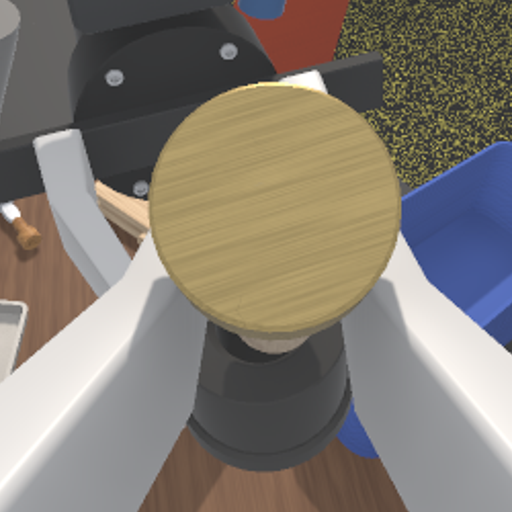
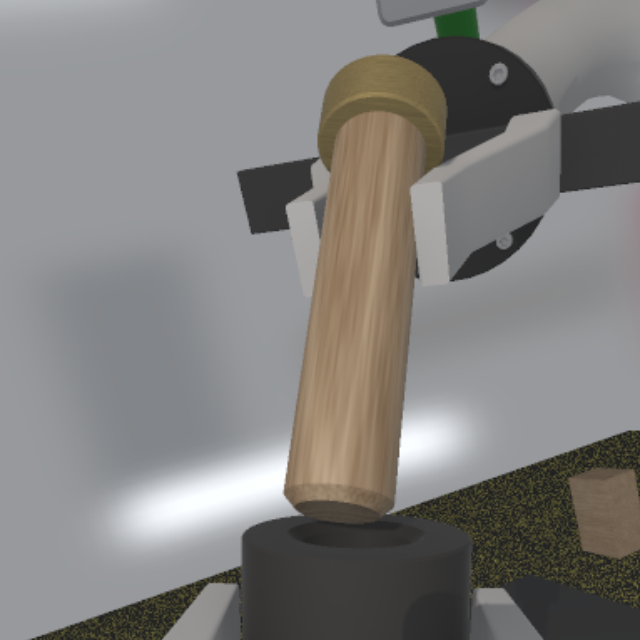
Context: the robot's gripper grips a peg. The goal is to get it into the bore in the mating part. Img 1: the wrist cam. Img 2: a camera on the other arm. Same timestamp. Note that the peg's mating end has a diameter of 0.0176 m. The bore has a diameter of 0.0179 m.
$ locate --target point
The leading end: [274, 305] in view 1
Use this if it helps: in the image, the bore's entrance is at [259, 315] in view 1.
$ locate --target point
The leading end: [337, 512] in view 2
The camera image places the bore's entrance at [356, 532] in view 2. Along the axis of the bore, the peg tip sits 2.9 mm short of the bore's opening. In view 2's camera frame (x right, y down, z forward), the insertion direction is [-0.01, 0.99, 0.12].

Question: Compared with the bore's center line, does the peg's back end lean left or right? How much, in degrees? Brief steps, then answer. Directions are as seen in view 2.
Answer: Leading end at [337, 512]
50 mm back along its center line: [368, 245]
If it were straight, that would be at [341, 176]
The difference has a component of 29.6 px right
At about 6.09 px/mm, that's 29.6 / 6.09 = 4.9 mm
Its back end leans asin(4.9 / 50) = 6° that way, so its leading end points left
Answer: Right, 6°
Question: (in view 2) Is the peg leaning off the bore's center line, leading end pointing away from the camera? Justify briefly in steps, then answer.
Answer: If it were straight, the peg would be seen about 80° from end-on
It's seen about 104° from end-on
Its back end leans 104 - 80 = 24° away from the camera, so its leading end points towards the camera
Answer: No
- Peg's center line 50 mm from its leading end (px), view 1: [274, 257]
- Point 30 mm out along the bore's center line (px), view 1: [249, 220]
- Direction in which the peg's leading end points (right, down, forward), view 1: [0.01, 0.43, 0.90]
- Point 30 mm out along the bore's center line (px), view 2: [359, 335]
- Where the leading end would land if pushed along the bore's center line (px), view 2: [337, 531]
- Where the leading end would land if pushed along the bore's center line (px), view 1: [274, 313]
